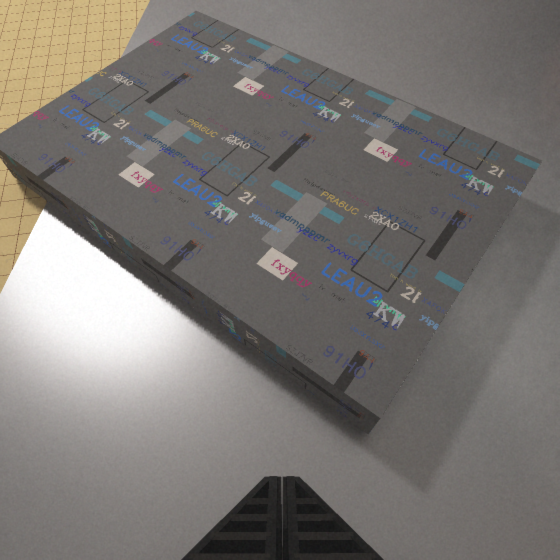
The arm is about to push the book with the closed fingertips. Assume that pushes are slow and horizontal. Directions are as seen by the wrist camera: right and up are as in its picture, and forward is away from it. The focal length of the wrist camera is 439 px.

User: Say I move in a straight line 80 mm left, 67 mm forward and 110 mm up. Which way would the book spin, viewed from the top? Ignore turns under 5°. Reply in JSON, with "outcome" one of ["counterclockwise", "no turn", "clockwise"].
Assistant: {"outcome": "clockwise"}

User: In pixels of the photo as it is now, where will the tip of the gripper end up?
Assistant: [100, 176]

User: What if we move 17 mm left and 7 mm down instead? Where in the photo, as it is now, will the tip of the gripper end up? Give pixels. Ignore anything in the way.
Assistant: [223, 524]

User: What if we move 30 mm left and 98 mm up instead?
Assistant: [177, 162]

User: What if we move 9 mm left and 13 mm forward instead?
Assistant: [255, 480]
